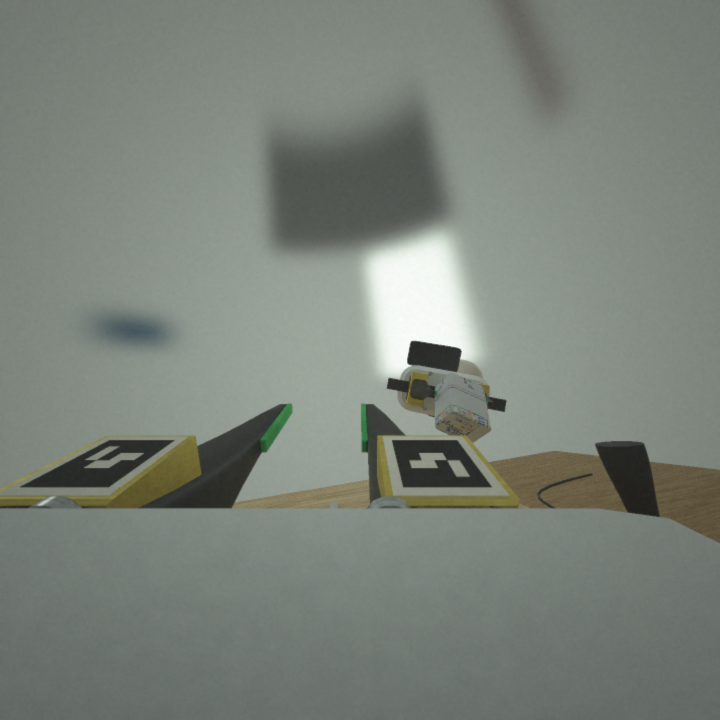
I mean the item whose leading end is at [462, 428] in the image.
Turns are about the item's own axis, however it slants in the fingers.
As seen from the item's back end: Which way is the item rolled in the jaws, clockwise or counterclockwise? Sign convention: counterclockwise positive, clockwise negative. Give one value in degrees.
19
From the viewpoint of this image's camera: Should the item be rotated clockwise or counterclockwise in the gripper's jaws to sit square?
Counterclockwise
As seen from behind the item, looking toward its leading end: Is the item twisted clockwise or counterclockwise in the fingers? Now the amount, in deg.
19° counterclockwise
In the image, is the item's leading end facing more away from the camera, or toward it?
Toward
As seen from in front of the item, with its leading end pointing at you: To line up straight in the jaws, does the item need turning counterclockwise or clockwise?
Counterclockwise
